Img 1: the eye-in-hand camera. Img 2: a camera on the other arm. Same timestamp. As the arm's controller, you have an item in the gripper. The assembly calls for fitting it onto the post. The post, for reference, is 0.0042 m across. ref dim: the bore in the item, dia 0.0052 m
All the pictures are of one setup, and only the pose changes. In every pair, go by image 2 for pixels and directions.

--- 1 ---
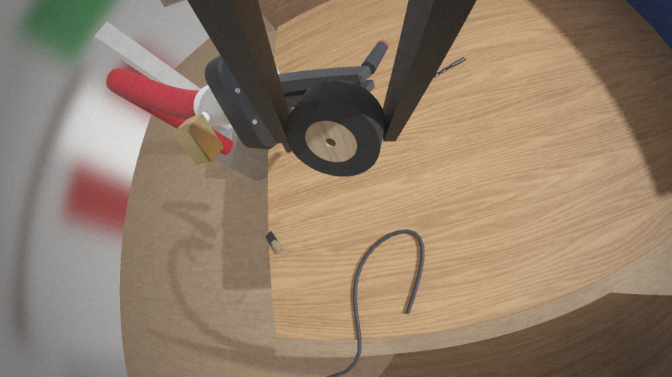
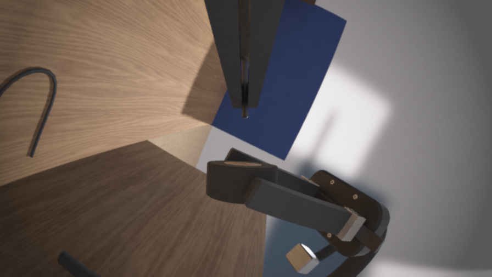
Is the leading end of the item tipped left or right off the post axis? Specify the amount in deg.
4° right
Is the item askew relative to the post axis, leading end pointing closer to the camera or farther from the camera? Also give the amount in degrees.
2° closer
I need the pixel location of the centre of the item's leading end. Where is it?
(242, 163)

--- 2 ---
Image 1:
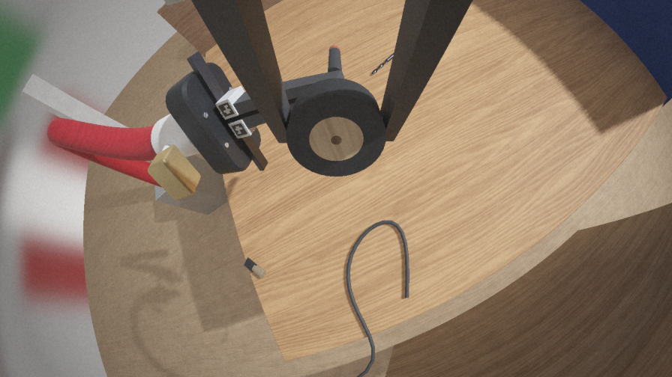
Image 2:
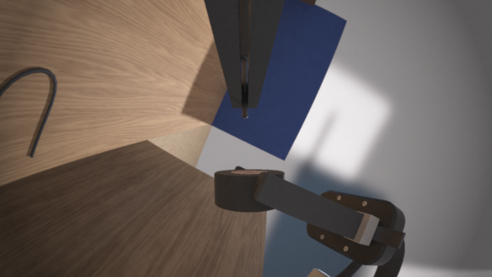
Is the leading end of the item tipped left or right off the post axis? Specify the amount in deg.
0°
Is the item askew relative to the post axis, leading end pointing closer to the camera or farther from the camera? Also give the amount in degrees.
0°
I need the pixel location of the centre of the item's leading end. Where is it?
(249, 172)

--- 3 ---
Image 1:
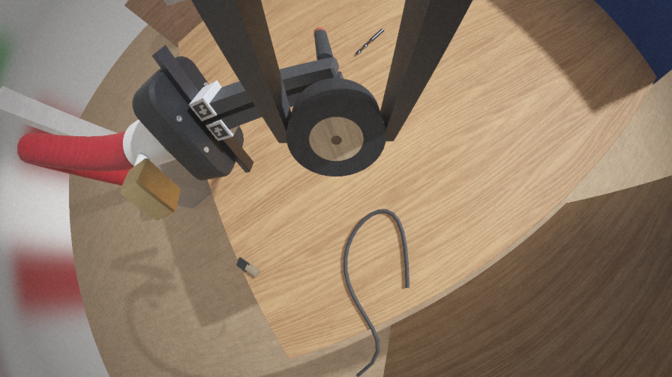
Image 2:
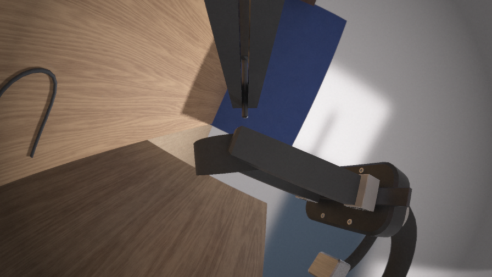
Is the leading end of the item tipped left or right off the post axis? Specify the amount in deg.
6° left
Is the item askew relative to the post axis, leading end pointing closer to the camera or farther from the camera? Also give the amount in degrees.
4° farther
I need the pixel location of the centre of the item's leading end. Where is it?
(229, 140)

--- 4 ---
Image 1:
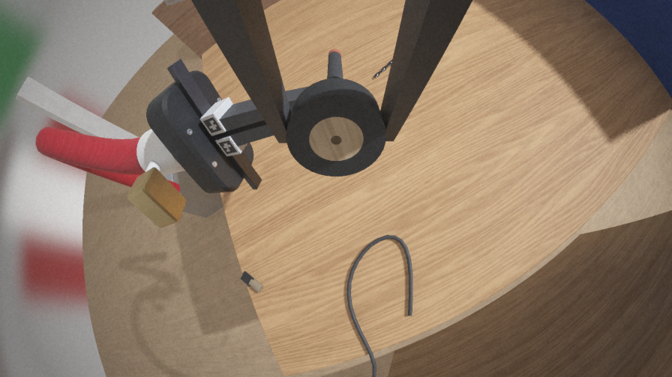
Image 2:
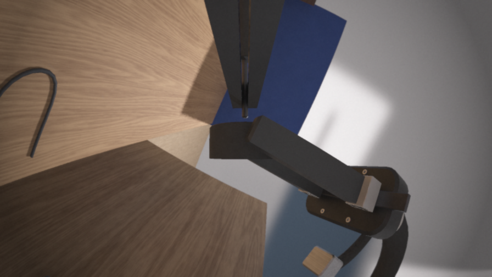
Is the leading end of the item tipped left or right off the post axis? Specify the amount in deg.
0°
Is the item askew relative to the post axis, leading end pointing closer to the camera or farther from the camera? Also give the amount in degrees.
0°
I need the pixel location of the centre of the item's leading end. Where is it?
(244, 127)

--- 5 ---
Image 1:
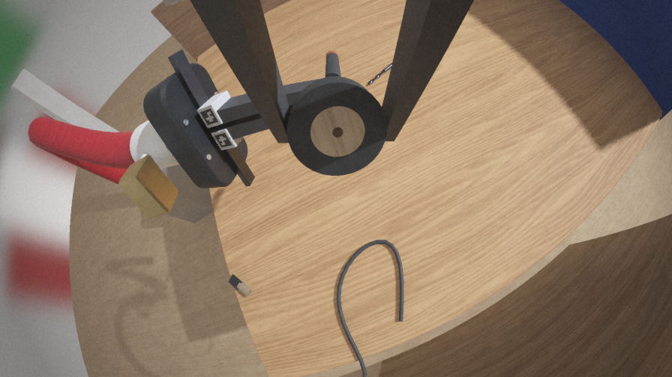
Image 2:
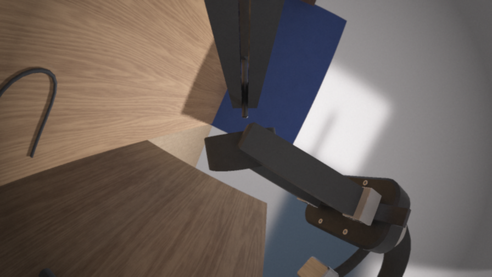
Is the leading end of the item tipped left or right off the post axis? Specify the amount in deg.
9° left
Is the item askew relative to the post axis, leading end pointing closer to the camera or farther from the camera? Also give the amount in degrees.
6° closer
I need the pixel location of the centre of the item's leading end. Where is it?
(239, 132)

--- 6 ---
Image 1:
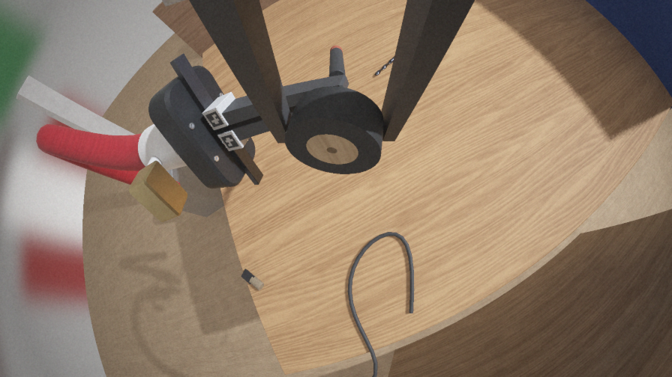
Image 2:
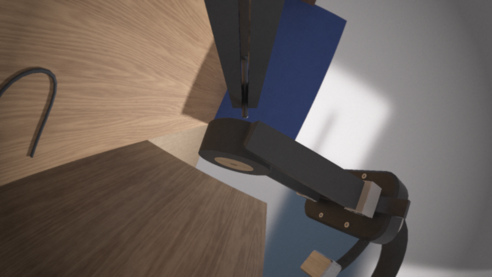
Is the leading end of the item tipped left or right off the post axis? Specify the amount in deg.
15° right
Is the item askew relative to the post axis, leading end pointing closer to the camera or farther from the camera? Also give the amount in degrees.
16° farther
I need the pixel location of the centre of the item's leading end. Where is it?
(242, 135)
